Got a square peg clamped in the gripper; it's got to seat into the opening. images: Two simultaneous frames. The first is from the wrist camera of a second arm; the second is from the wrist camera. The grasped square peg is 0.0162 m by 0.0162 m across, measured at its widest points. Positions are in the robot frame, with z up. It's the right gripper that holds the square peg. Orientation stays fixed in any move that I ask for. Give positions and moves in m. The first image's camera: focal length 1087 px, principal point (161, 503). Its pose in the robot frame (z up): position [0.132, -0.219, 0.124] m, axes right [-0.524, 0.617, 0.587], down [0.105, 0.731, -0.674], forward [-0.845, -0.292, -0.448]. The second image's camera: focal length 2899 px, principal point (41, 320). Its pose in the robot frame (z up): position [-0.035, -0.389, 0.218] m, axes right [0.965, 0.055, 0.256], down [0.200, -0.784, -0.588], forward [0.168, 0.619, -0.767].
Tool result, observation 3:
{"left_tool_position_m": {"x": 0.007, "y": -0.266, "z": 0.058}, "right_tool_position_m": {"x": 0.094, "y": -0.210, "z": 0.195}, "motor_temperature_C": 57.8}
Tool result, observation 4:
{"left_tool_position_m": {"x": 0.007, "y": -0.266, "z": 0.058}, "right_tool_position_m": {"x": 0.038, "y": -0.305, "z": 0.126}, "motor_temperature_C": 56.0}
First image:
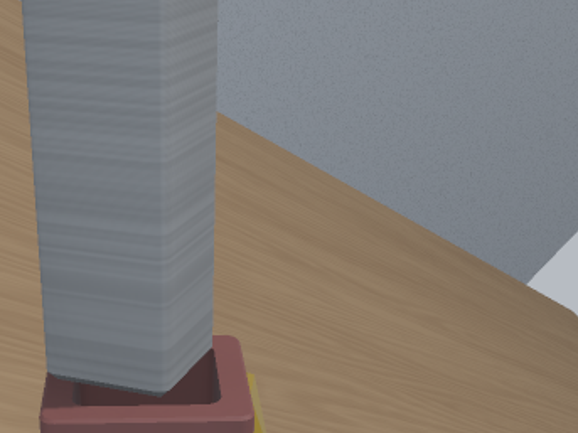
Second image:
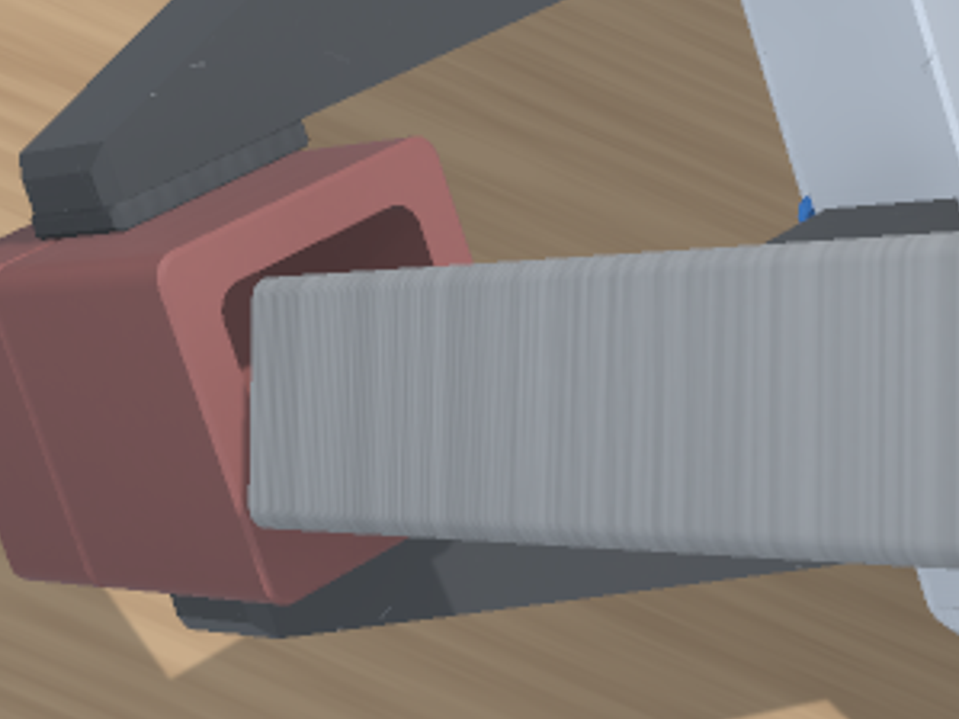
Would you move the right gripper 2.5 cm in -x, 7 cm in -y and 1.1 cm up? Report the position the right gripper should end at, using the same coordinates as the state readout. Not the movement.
{"x": 0.013, "y": -0.375, "z": 0.137}
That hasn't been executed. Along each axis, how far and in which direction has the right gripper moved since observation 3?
{"x": -0.056, "y": -0.095, "z": -0.069}
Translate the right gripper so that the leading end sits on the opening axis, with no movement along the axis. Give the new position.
{"x": 0.039, "y": -0.302, "z": 0.127}
